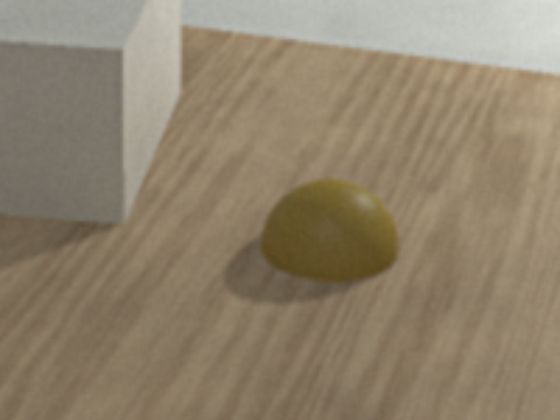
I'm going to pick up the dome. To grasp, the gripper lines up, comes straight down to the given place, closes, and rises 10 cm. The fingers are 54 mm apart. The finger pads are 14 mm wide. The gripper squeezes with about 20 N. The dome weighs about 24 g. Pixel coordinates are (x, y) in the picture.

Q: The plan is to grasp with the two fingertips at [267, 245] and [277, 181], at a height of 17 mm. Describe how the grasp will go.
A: It slips out as the fingers close.
